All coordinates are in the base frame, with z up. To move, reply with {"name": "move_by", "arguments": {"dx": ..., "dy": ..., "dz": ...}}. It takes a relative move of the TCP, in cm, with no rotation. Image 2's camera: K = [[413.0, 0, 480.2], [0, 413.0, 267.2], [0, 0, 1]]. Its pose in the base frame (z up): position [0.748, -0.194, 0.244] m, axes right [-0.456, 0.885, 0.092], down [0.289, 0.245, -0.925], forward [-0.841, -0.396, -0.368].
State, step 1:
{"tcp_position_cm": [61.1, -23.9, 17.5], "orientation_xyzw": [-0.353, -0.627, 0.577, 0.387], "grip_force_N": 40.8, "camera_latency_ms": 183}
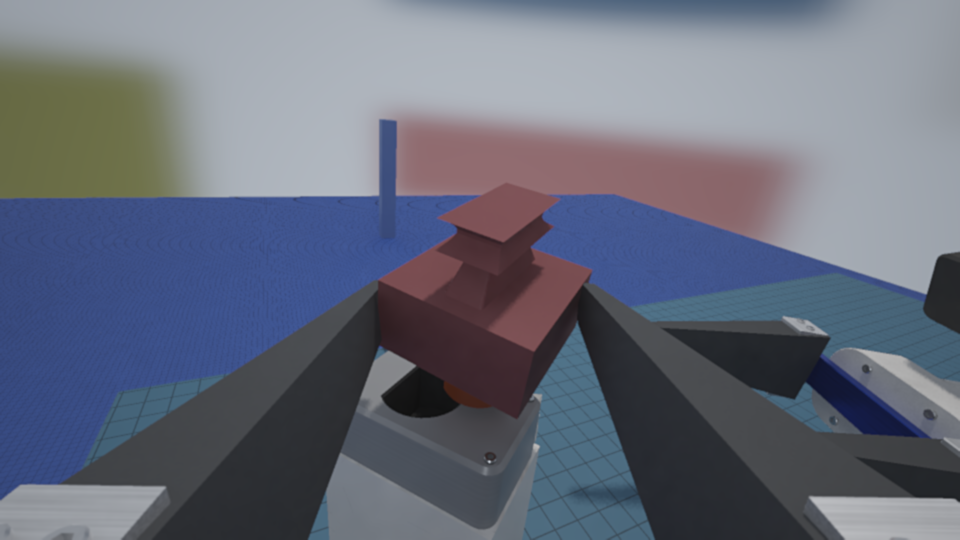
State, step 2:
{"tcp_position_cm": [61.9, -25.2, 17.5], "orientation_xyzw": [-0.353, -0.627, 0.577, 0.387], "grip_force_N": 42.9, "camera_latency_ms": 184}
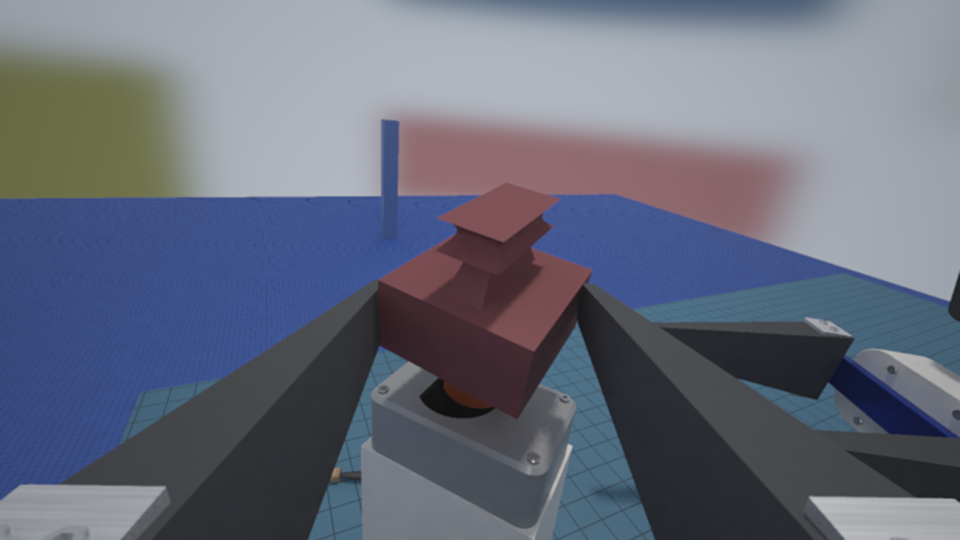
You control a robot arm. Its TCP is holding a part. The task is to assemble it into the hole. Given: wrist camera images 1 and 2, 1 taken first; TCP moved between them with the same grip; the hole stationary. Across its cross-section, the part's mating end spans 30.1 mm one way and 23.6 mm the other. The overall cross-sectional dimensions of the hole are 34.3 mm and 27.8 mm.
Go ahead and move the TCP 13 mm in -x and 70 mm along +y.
{"name": "move_by", "arguments": {"dx": -1.3, "dy": 7.0, "dz": 0.0}}

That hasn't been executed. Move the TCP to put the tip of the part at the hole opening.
{"name": "move_by", "arguments": {"dx": 0.3, "dy": -0.6, "dz": -0.5}}

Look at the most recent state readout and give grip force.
42.9 N

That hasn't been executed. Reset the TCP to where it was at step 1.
{"name": "move_by", "arguments": {"dx": -0.8, "dy": 1.3, "dz": 0.0}}
